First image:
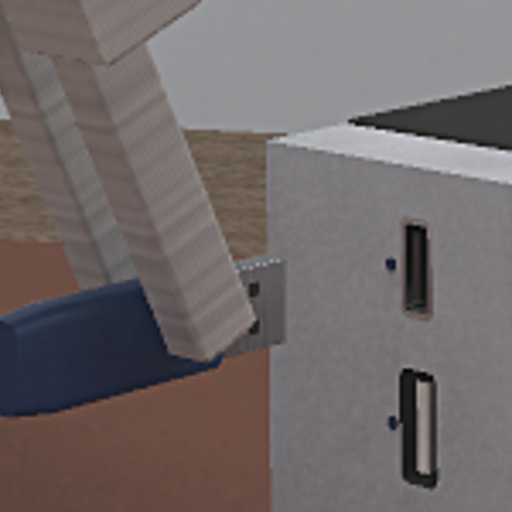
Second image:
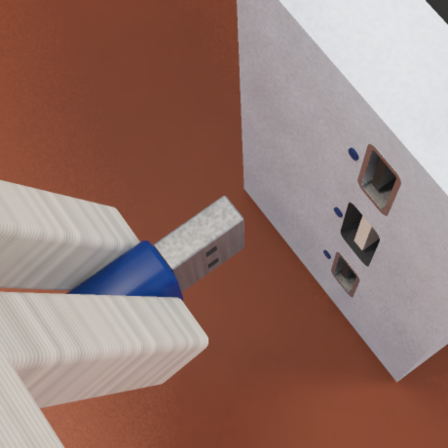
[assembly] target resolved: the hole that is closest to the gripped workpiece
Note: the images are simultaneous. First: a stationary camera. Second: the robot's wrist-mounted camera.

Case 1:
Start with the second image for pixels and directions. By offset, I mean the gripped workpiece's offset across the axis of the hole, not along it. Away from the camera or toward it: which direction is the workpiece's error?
Away from the camera.
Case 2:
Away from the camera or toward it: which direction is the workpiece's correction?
Toward the camera.
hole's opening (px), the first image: (416, 268)
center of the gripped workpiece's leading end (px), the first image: (276, 297)
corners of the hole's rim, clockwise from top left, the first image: (403, 222), (427, 227), (428, 315), (405, 310)
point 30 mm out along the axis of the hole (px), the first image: (249, 311)
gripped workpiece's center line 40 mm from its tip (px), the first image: (37, 359)
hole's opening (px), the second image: (378, 181)
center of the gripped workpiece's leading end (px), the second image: (235, 221)
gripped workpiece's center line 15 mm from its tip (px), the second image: (148, 283)
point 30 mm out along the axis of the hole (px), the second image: (204, 303)
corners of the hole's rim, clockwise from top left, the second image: (372, 148), (397, 177), (383, 211), (361, 185)
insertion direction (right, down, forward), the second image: [0.81, -0.57, 0.16]
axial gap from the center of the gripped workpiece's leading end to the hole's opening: 19 mm
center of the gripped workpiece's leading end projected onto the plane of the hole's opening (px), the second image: (344, 146)
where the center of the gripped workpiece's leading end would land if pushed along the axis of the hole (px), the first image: (382, 270)
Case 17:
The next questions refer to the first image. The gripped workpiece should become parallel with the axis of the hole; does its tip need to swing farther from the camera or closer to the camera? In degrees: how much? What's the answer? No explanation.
closer, 1 deg
